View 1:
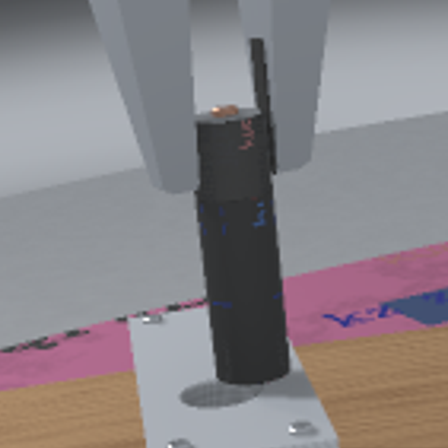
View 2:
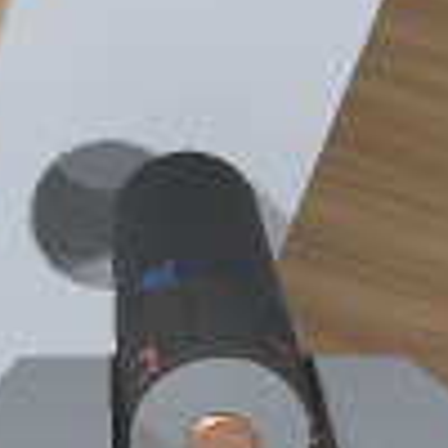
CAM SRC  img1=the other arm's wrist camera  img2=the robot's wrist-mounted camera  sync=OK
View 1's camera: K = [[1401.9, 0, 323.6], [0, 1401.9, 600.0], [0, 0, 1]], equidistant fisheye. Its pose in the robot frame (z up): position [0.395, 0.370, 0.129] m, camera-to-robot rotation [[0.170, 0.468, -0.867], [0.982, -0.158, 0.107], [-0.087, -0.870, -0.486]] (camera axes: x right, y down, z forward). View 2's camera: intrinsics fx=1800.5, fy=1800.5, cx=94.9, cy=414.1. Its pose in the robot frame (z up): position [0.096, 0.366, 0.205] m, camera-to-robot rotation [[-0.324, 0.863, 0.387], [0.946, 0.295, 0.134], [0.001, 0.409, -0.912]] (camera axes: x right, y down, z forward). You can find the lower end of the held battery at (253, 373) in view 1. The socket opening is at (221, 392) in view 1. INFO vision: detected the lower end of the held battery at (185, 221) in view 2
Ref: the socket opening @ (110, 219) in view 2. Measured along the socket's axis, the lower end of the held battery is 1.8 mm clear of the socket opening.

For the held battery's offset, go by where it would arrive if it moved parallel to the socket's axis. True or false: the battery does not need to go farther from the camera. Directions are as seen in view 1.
True
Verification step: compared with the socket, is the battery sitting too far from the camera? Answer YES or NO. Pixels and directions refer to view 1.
YES
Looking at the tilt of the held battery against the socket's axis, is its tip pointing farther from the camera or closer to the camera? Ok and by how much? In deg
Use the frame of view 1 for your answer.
0°
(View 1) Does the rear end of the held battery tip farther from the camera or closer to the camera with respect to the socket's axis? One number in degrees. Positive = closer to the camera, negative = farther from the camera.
0
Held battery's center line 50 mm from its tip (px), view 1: (225, 114)
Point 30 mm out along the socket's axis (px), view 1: (202, 239)
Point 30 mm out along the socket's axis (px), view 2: (113, 333)
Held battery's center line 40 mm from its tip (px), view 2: (211, 386)
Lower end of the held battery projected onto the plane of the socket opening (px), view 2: (184, 215)
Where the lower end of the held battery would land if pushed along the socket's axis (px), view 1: (254, 382)
